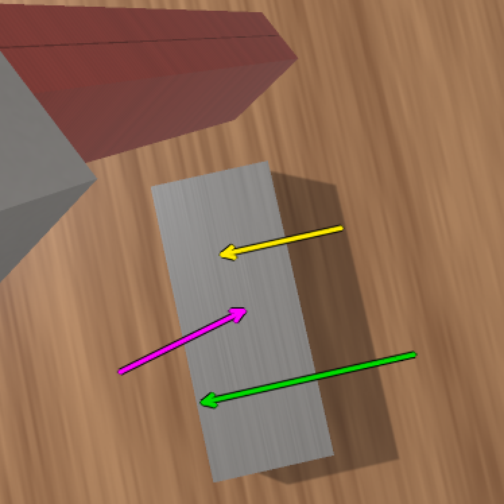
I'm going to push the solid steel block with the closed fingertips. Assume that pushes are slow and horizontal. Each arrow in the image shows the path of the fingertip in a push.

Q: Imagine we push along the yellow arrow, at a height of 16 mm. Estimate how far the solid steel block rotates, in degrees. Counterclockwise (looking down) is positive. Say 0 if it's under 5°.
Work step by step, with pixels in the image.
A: The push goes from (340, 228) to (222, 254).
In the image, it goes mostly left.
The center of mass is at (242, 315).
The push's line passes above the center of mass.
Pushing left, above the center of mass, turns it counterclockwise.
Answer: 34
